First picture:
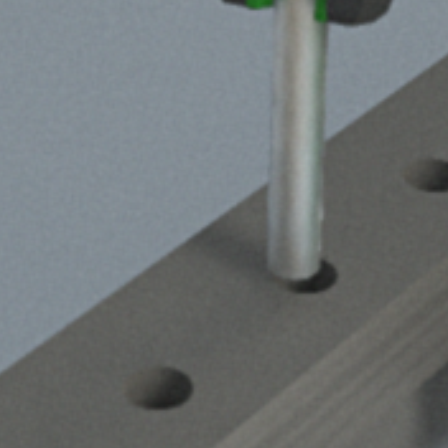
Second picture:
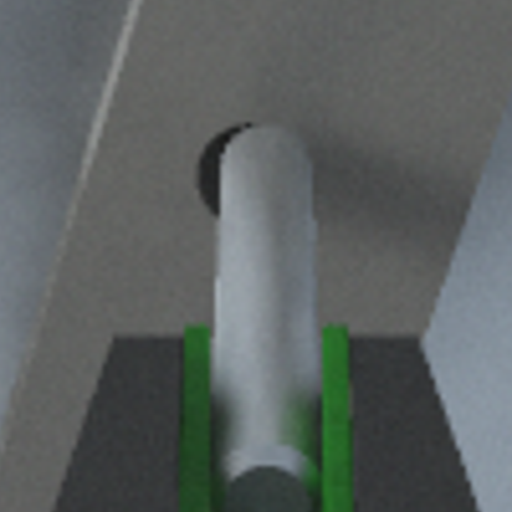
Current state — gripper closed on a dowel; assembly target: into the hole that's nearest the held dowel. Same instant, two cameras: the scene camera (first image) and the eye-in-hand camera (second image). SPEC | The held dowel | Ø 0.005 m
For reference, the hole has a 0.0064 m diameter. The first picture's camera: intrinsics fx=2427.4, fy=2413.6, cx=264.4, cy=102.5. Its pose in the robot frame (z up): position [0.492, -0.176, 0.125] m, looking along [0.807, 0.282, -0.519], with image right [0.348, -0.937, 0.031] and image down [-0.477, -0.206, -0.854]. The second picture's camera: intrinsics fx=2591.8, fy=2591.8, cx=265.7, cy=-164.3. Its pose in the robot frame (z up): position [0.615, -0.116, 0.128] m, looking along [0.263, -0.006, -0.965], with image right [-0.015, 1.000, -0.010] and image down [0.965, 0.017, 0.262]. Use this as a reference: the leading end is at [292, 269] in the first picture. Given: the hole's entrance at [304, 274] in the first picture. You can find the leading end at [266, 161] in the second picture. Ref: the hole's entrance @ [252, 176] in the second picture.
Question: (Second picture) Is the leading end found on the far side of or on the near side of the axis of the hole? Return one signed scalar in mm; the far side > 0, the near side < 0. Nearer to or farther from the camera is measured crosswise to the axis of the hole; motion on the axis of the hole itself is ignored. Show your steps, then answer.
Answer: The second picture: leading end at [266, 161], hole at [252, 176]
The first picture: leading end at [292, 269], hole at [304, 274]
Let g be the gap along the axis, d the offset away from the second picture's camera, and s the offset to the right in the second picture
s ≈ 0.7 mm
In the second picture it looks -0.9 mm out along the axis: 0.39 g + 0.92 d - 0.01 s = -0.9
In the first picture it looks 0.4 mm out along the axis: 0.82 g + 0.55 d + 0.19 s = 0.4
Solving: g = 1.4 mm, d = -1.5 mm
=> -1.5
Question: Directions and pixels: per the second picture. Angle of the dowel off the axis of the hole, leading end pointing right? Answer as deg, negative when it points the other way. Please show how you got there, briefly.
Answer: Leading end at [266, 161]
30 mm back along its center line: [266, 418]
If it were straight, that would be at [259, 418]
The difference has a component of 6.9 px right
At about 22.26 px/mm, that's 6.9 / 22.26 = 0.3 mm
Its rear end leans asin(0.3 / 30) = 1° that way, so its leading end points left
=> -1
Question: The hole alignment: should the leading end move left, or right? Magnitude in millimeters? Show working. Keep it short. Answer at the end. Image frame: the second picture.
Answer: Leading end at [266, 161], hole at [252, 176]
Gap along the axis ≈ 1.3 mm
Pushed straight in, it lands at [266, 153]
Its miss has a component of 13.1 px right
Scale that way ≈ 17.66 px/mm
Offset = 13.1 / 17.66 = 0.7 mm
=> 0.7 mm left
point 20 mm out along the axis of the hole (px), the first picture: [313, 96]
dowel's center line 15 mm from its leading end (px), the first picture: [297, 136]
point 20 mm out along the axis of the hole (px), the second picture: [246, 334]
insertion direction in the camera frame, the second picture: [0.01, -0.26, 0.96]
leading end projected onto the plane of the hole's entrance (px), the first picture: [292, 280]
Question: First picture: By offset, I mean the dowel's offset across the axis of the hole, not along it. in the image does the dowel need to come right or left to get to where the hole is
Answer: right
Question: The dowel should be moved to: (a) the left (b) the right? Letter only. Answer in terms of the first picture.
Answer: b
